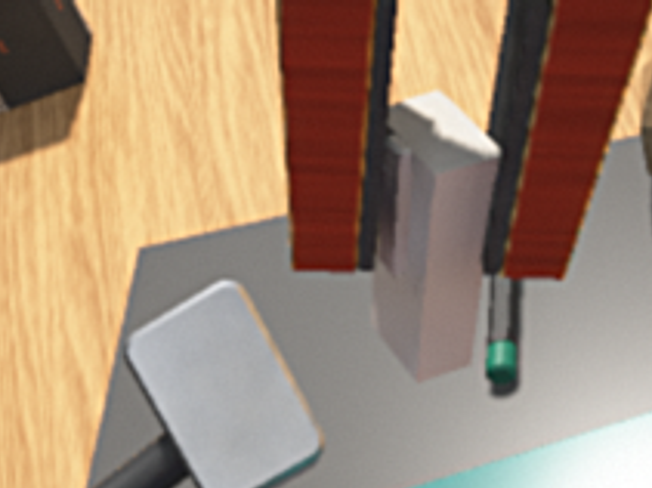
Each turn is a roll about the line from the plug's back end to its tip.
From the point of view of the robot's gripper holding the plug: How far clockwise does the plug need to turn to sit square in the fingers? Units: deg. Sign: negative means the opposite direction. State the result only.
26
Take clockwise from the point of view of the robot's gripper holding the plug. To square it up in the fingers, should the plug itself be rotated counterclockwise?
No
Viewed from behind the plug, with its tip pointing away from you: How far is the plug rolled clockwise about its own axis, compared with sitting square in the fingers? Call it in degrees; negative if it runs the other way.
-26
